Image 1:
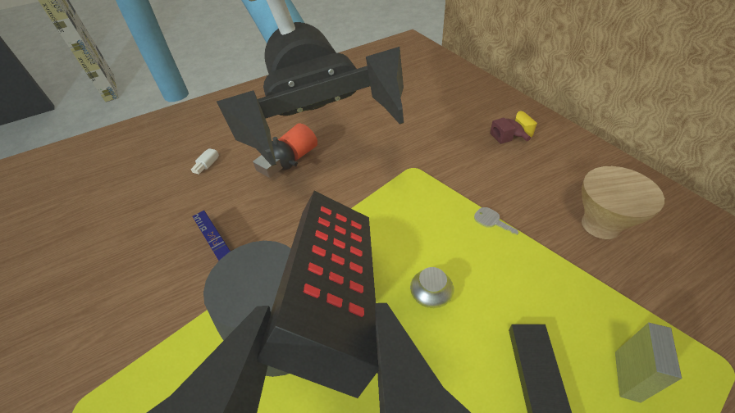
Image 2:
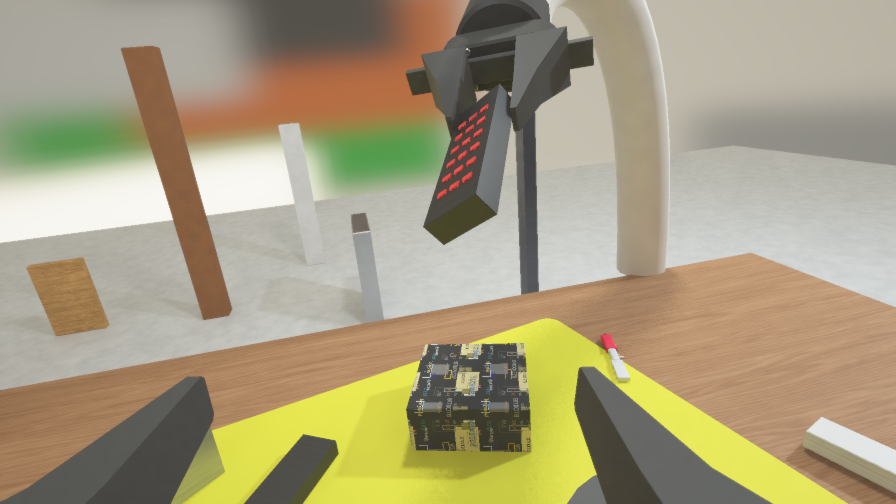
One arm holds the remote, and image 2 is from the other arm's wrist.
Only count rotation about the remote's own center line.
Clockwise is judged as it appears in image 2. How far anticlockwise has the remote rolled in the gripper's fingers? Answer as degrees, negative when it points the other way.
29
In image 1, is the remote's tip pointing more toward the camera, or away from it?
Away
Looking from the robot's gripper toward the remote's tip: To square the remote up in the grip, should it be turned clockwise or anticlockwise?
Anticlockwise
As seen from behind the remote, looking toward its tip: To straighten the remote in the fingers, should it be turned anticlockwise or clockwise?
Anticlockwise
